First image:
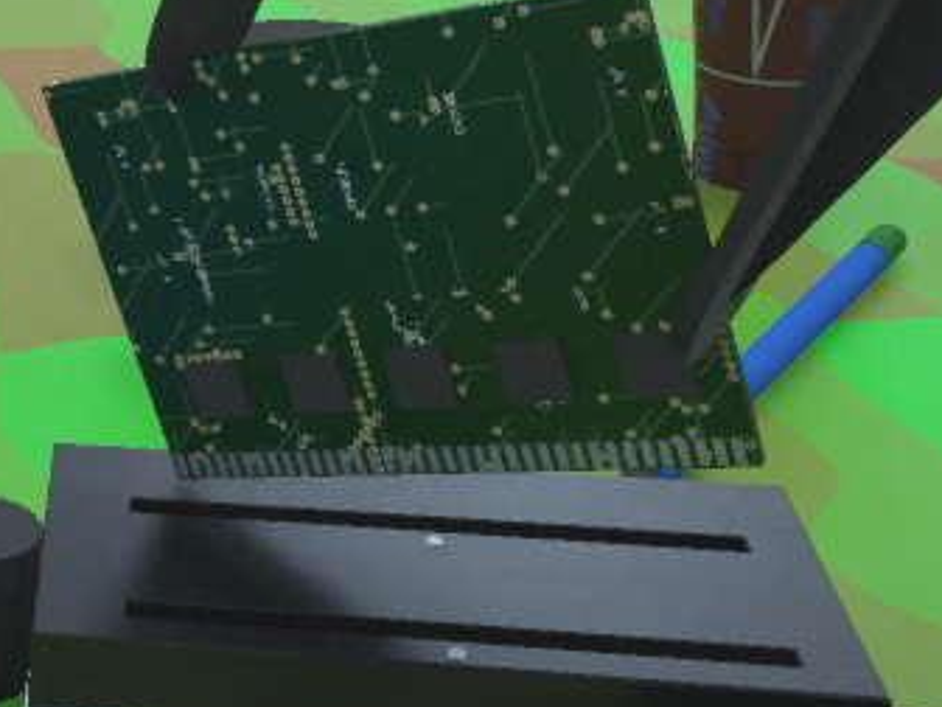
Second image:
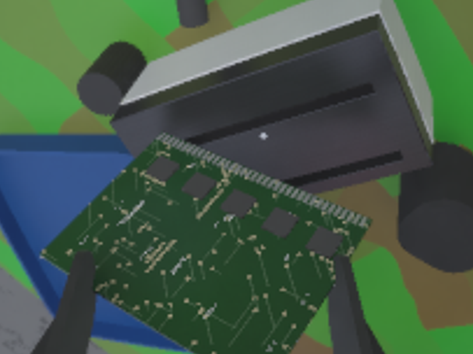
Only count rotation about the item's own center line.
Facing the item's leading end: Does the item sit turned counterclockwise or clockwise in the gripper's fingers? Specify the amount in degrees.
Clockwise, 7 degrees
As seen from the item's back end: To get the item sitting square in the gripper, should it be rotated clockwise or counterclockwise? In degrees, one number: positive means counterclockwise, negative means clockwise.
-7
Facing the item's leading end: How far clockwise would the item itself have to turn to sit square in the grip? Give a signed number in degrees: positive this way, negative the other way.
-7
